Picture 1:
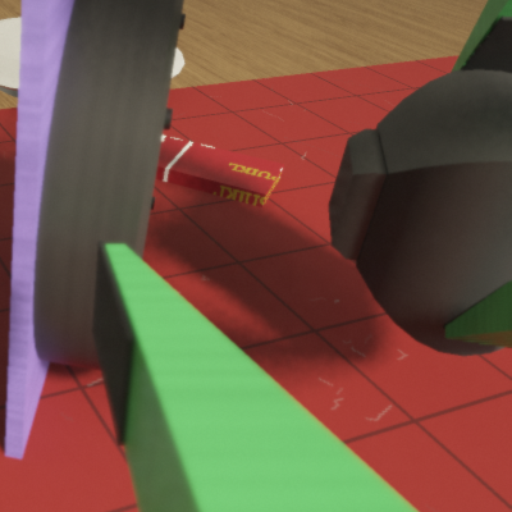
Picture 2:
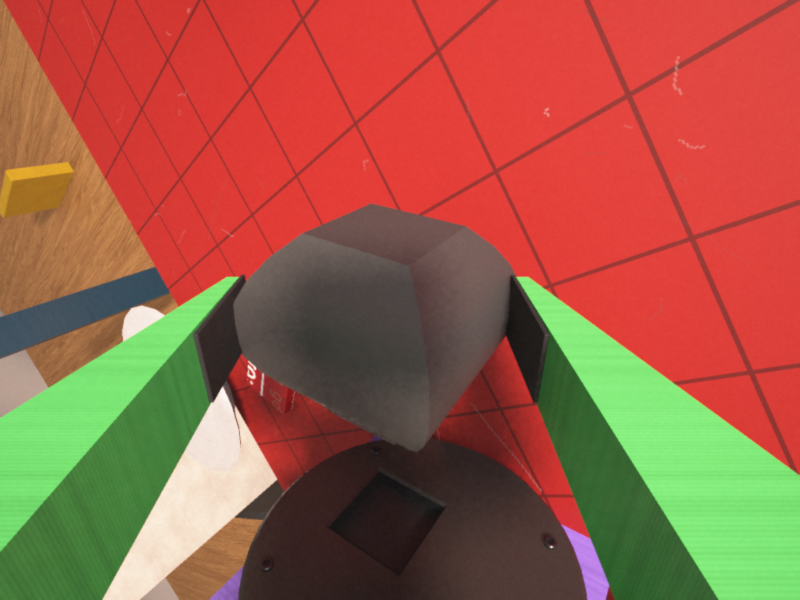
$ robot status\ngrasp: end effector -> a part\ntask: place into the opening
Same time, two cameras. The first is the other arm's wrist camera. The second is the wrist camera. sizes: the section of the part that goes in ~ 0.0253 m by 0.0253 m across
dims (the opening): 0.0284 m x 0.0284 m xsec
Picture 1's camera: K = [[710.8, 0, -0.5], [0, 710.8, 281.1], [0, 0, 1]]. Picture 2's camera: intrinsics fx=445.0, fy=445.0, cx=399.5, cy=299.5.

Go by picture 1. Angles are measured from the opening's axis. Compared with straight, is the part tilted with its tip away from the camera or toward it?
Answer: It's tilted with its tip away from the camera.
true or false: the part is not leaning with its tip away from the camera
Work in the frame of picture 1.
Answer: false
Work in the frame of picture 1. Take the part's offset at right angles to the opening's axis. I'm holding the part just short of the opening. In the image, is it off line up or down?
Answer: up
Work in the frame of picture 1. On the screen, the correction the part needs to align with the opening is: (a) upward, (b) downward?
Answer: (b) downward
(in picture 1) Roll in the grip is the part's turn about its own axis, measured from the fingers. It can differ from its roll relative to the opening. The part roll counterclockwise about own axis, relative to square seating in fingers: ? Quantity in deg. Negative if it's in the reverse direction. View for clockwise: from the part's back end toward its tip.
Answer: -32
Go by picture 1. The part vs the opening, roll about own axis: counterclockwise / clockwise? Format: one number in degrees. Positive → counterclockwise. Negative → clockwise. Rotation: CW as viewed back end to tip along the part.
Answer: 2
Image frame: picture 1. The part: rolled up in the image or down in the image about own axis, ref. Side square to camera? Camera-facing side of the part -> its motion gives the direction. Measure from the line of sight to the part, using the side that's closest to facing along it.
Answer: down
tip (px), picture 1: [339, 190]
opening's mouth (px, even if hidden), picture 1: [155, 171]
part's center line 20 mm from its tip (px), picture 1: [423, 201]
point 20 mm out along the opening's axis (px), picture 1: [229, 180]
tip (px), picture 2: [382, 406]
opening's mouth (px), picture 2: [387, 514]
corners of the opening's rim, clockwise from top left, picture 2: [379, 469], [443, 505], [398, 571], [328, 524]
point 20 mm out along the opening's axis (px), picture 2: [386, 472]
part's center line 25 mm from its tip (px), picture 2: [384, 336]
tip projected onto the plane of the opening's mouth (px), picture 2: [385, 516]
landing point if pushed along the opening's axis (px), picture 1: [156, 167]
